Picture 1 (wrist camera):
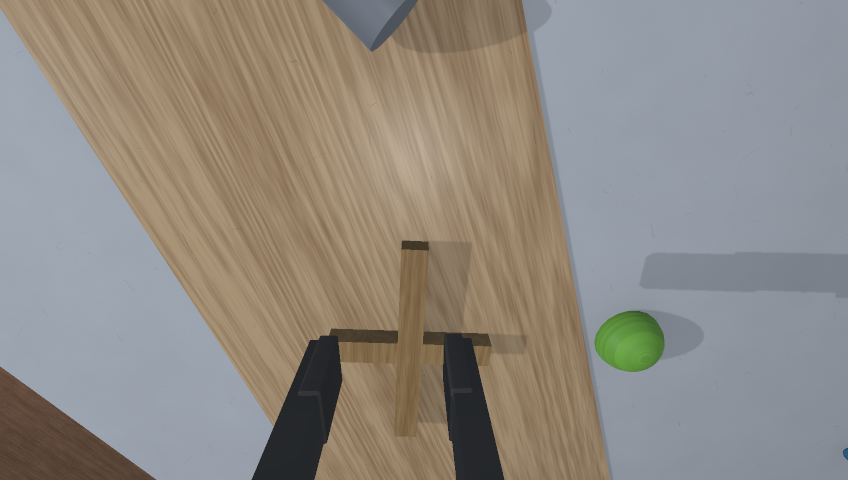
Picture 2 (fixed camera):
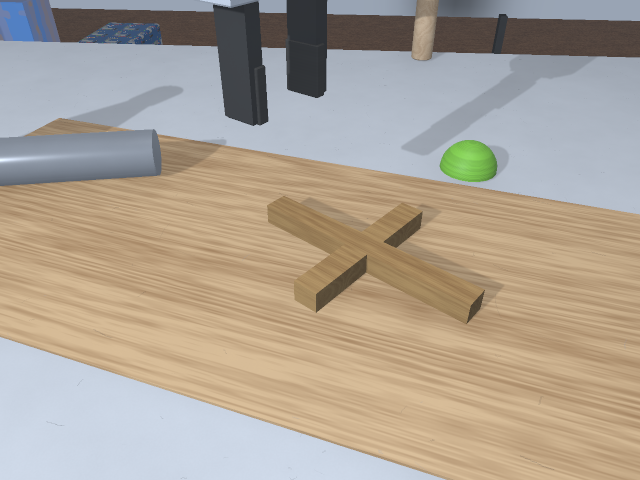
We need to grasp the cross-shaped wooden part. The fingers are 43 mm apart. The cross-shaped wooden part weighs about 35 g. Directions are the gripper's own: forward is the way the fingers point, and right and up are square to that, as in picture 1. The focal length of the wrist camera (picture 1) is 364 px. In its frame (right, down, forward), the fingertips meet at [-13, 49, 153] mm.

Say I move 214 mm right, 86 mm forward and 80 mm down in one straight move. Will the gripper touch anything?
Yes.

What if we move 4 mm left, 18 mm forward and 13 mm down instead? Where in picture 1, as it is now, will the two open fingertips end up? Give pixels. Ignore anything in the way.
[340, 354] and [430, 353]

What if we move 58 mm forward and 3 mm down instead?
[359, 294] and [435, 293]

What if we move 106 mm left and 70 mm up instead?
[7, 196] and [137, 196]
